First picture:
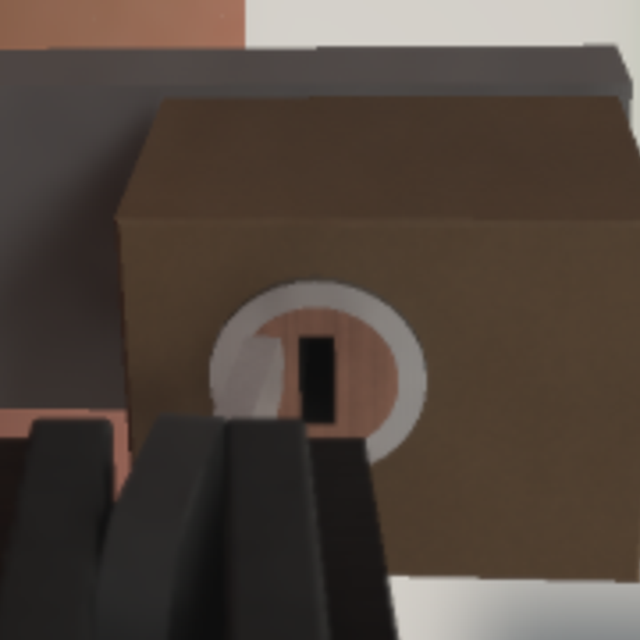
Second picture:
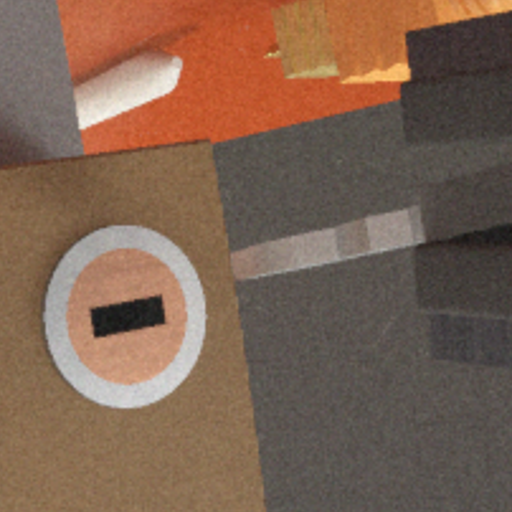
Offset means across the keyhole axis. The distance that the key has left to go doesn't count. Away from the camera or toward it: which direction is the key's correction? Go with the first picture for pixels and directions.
Away from the camera.
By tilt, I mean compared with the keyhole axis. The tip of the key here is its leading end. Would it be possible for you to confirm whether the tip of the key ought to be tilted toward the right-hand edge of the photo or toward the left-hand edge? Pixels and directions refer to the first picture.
It ought to be tilted toward the left-hand edge.
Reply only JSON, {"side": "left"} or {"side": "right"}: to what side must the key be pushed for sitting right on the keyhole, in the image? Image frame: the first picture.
{"side": "right"}
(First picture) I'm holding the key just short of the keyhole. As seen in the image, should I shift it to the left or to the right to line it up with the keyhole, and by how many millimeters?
To the right, 4.3 mm
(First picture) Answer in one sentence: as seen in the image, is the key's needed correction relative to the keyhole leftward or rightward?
Its needed correction is rightward.
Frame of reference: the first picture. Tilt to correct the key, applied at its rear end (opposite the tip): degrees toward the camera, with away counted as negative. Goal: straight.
-5°
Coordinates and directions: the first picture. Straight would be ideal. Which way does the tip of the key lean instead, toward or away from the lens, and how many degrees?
Away from the lens, 5°
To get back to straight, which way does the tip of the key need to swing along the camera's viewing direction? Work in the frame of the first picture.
Toward the camera
